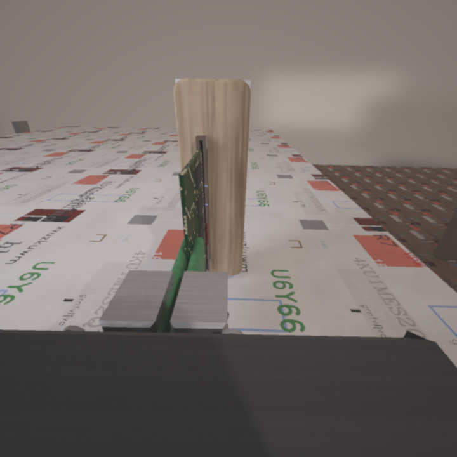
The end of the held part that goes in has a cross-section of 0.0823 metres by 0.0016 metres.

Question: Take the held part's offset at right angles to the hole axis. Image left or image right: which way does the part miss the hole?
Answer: Image right
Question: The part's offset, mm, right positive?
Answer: 1.1 mm
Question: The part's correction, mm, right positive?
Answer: -1.1 mm
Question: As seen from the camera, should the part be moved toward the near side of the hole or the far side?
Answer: near
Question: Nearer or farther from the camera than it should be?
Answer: farther
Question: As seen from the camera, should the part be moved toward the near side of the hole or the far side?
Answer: near
